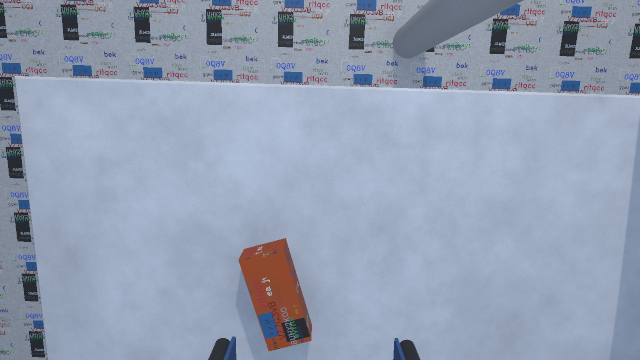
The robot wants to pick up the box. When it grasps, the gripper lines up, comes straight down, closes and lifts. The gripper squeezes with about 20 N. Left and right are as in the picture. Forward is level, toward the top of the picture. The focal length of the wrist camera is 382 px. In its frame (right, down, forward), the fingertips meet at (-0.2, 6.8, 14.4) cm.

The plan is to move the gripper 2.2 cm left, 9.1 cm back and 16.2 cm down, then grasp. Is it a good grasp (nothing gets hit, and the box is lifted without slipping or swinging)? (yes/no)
yes

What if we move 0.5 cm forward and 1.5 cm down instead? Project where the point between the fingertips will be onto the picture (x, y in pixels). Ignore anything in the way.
(315, 324)

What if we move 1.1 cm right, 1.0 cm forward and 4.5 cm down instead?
(338, 281)
